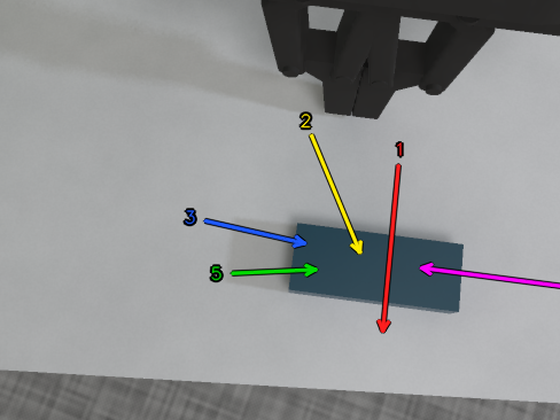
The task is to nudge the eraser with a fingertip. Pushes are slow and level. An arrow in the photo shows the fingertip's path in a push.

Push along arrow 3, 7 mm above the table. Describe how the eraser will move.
It slides along with almost no turn.
